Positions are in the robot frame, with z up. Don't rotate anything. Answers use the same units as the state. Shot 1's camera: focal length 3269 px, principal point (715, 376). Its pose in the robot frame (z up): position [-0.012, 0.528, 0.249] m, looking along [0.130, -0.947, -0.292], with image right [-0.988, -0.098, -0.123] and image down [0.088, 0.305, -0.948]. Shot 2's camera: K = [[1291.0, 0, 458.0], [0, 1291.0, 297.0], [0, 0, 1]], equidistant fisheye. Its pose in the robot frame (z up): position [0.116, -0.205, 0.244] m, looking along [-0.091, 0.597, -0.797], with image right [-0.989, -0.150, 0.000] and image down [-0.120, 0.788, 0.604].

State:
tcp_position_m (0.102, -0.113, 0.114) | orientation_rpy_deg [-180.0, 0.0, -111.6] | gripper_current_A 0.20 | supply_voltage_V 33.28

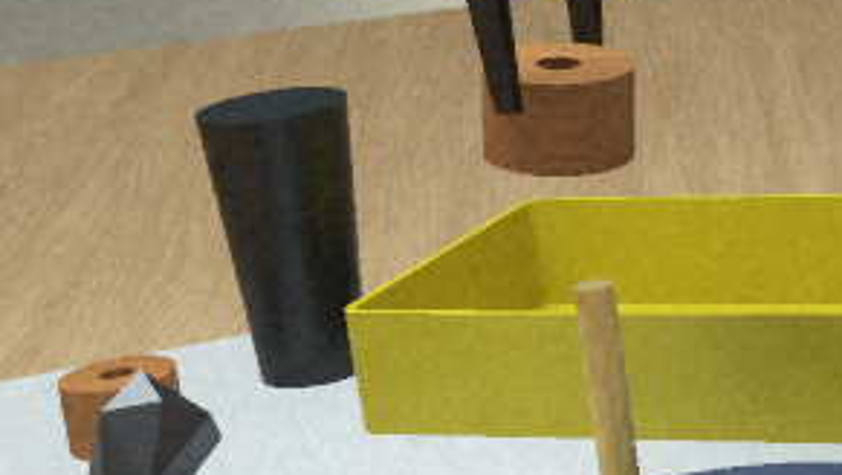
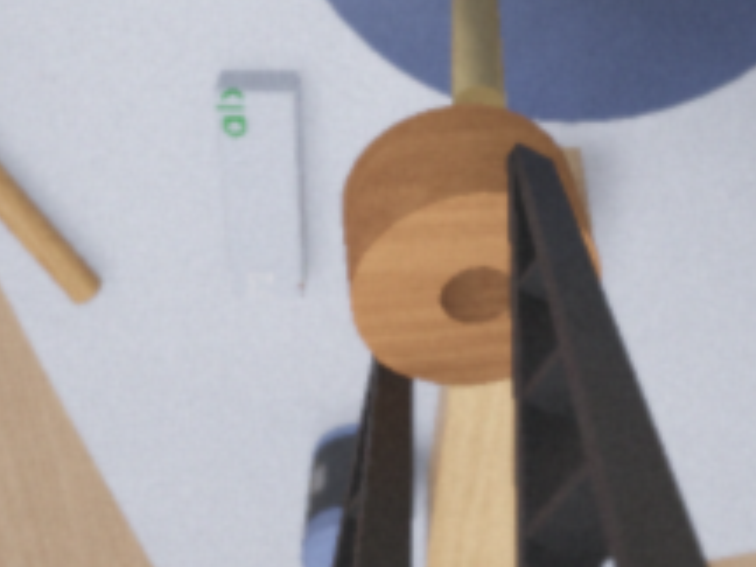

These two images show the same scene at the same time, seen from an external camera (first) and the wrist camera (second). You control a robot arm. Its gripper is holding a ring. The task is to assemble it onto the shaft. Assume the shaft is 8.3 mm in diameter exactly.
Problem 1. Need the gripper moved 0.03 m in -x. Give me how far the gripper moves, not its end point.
(-0.030, 0.000, 0.000)
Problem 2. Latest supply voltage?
33.28 V
